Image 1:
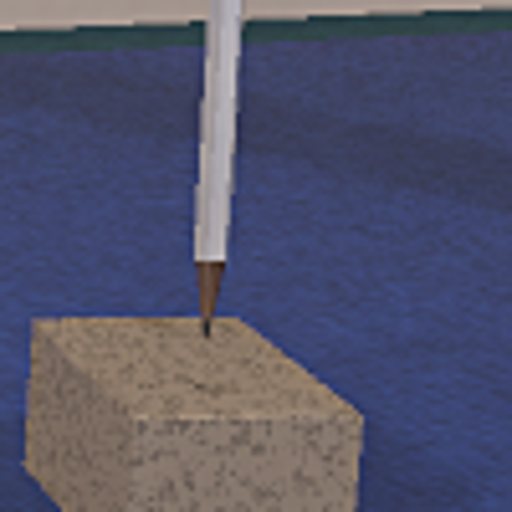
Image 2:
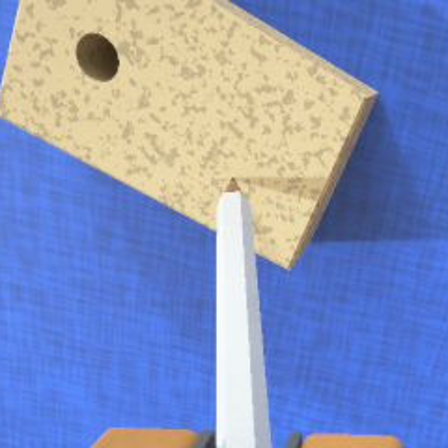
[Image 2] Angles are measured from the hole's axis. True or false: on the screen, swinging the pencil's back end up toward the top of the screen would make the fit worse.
False

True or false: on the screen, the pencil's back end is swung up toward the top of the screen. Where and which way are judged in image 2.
False

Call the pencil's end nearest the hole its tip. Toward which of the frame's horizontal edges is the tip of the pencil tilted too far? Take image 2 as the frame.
Toward the top edge

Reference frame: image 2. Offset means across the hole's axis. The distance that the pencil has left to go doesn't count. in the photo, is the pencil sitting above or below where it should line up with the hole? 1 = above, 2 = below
2

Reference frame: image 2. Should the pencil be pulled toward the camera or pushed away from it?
pushed

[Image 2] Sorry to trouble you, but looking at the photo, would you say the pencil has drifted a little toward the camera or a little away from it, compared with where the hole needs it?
toward

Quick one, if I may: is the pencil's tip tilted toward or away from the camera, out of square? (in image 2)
Away
